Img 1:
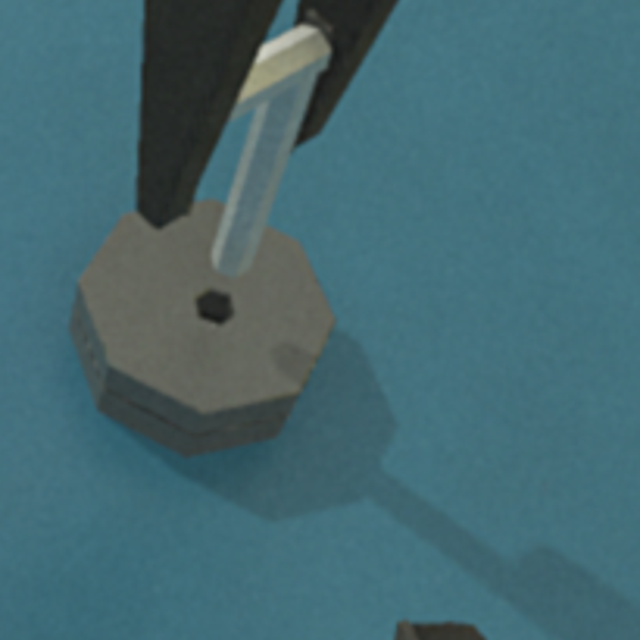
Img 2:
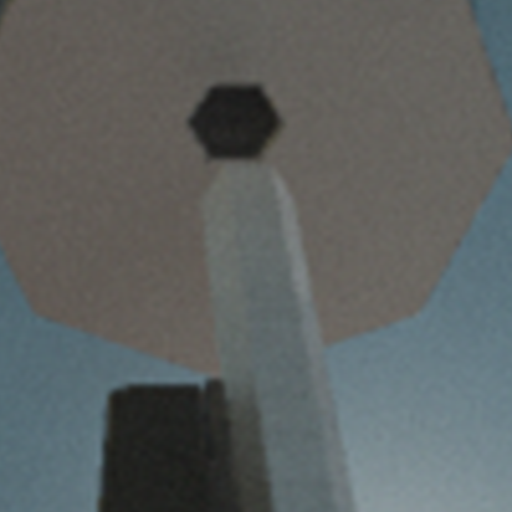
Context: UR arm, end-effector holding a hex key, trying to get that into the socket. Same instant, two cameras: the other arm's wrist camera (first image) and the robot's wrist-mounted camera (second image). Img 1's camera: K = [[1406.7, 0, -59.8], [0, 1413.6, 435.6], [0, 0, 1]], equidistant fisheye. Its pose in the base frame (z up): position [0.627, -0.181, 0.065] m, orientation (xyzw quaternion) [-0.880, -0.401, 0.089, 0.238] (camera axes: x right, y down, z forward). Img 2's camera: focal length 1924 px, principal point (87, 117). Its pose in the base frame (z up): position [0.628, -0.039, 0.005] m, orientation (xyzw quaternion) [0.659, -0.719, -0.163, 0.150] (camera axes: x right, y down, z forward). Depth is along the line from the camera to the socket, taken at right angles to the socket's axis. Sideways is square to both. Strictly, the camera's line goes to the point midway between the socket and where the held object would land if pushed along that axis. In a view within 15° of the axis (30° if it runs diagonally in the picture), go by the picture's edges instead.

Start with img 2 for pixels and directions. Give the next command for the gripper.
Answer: It's lined up and straight, so guide it straight in.
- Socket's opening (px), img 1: (215, 306)
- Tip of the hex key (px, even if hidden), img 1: (229, 263)
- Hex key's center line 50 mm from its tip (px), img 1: (296, 59)
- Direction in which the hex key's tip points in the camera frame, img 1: [-0.03, 0.49, 0.87]
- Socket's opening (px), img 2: (234, 123)
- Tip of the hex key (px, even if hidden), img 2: (246, 197)
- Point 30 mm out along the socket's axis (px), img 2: (264, 312)
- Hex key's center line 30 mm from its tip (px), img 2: (281, 420)
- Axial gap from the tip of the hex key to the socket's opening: 0.0129 m
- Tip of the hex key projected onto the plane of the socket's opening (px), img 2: (235, 124)
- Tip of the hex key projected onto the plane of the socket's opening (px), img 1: (215, 305)
